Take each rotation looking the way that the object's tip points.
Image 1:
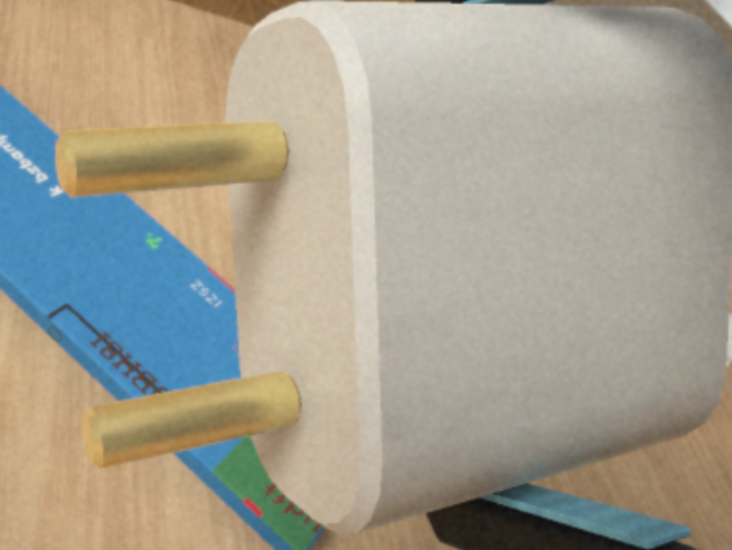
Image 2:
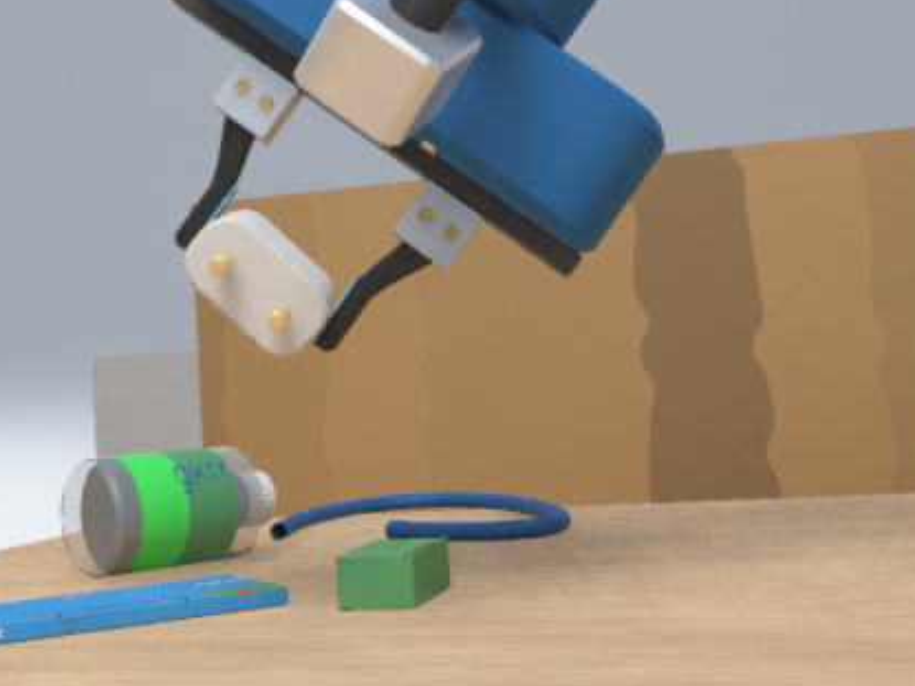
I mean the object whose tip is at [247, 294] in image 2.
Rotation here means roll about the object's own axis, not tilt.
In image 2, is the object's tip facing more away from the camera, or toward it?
toward
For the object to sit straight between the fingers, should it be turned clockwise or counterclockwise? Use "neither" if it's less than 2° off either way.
clockwise
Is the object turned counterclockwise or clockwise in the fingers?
counterclockwise
